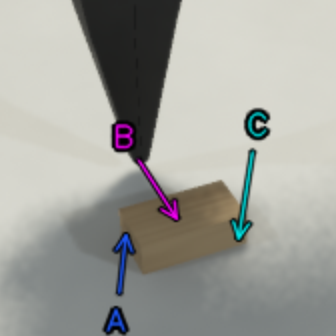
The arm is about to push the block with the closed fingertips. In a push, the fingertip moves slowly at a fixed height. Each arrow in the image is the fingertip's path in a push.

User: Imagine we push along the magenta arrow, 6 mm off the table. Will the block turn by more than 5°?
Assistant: No.

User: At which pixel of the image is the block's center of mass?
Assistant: (183, 226)

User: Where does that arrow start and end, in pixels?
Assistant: From (138, 160) to (176, 218)
